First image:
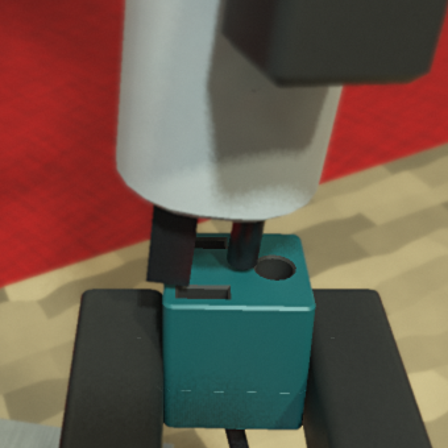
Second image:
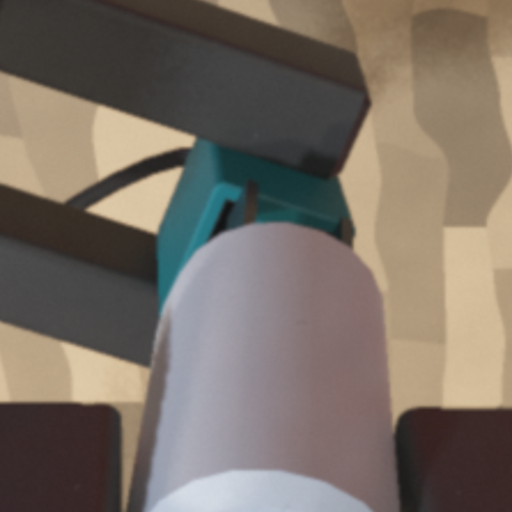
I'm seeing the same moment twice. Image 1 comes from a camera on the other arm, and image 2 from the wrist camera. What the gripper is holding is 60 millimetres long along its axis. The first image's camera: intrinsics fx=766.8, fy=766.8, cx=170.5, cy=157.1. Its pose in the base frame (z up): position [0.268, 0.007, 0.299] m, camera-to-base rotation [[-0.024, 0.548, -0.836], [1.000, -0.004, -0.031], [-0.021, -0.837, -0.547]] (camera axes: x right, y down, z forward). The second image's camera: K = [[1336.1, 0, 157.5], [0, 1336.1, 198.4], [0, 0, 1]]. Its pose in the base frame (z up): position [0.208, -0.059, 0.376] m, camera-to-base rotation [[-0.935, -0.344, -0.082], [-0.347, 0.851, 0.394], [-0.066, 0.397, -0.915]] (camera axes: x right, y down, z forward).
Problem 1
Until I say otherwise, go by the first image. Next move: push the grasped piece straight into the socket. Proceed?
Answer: Not yet. Tilt the grasped piece's back end 6° left and 5° away from the camera, pivoting on its tip. Move the grasped piece 5 mm right. Then push it straight in.
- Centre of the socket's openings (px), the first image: [236, 266]
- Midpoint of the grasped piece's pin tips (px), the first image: [203, 257]
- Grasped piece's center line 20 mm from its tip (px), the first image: [219, 147]
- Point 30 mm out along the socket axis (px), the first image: [245, 84]
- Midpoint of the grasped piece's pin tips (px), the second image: [273, 249]
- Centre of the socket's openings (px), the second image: [256, 276]
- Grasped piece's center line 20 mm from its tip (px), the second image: [268, 341]
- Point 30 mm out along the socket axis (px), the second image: [279, 412]
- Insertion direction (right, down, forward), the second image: [-0.02, -0.44, 0.90]
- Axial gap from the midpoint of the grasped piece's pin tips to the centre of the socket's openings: 2 mm
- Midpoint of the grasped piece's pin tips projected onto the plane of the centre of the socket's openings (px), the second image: [272, 243]
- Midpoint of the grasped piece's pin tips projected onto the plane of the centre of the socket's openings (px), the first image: [202, 266]

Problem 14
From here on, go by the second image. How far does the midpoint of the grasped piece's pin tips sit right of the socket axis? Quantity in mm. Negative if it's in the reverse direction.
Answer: 3

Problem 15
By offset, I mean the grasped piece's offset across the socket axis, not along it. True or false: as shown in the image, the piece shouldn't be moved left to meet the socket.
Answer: False

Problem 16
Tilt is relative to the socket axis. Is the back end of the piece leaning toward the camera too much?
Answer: No
